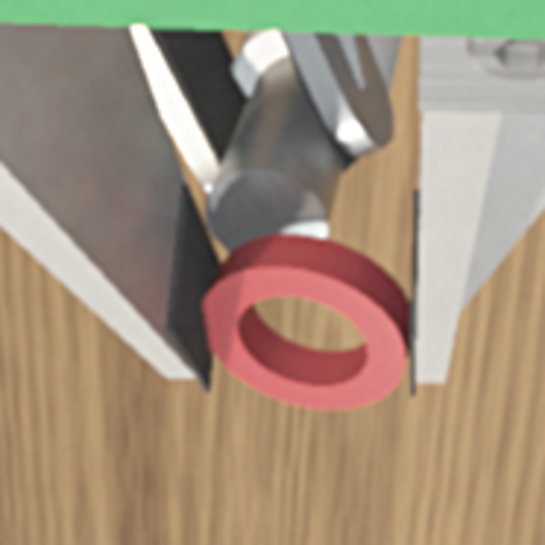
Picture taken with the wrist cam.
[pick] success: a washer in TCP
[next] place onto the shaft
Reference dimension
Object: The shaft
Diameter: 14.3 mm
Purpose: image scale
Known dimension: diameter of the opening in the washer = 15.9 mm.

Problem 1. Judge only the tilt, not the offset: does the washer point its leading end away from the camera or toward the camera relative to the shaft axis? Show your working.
If it were straight, the washer would be seen about 42° from end-on
It's seen about 50° from end-on
Its rear end leans 50 - 42 = 8° away from the camera, so its leading end points toward the camera
Final answer: Toward

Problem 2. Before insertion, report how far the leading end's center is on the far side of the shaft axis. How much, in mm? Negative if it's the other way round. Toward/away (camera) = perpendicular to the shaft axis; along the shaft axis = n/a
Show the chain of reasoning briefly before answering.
Leading end at (315, 306), shaft at (266, 220)
Gap along the axis ≈ 2.3 mm
Pushed straight on, it lands at (319, 294)
Its miss has a component of 56.5 px away from the camera
Scale that way ≈ 6.39 px/mm
Offset = 56.5 / 6.39 = 8.8 mm
Final answer: 8.8

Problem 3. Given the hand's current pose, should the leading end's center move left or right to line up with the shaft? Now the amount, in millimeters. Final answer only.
Left, 8.5 mm

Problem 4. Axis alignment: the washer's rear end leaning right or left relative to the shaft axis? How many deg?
Left, 4°
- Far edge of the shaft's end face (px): (254, 264)
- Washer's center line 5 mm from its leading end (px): (304, 337)
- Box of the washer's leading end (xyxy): [217, 231, 415, 372]
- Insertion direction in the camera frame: [0.06, -0.61, 0.79]
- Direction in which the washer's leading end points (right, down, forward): [0.17, -0.68, 0.71]
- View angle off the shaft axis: 39°
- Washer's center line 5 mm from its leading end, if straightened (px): (308, 334)
